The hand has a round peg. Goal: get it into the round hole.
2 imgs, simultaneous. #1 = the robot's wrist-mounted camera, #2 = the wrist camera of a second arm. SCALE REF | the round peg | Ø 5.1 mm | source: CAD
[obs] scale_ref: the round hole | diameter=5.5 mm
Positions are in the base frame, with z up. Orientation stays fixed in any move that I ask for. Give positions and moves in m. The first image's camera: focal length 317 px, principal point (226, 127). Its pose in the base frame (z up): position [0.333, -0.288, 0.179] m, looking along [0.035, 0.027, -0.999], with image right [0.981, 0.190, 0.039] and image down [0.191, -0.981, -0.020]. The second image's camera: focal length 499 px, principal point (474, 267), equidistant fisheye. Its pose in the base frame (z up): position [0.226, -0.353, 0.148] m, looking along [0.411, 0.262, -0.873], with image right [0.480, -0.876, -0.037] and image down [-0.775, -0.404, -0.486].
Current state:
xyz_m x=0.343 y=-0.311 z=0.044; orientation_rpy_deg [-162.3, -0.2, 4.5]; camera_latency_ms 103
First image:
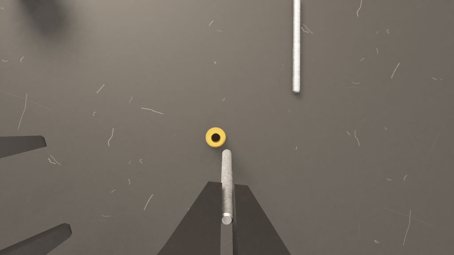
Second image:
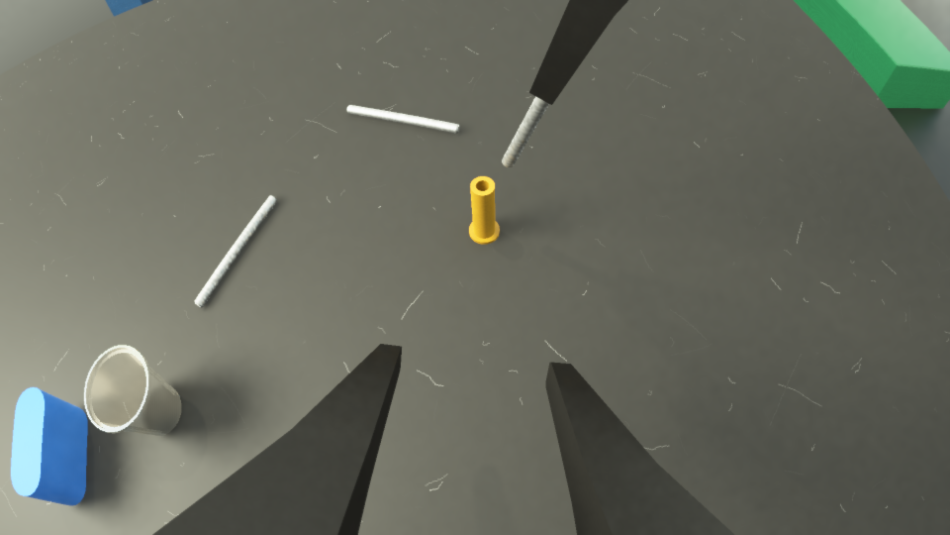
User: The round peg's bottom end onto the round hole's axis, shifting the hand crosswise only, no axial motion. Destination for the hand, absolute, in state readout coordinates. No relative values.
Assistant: x=0.335 y=-0.304 z=0.044

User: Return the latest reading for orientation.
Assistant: [-162.3, -0.2, 4.5]
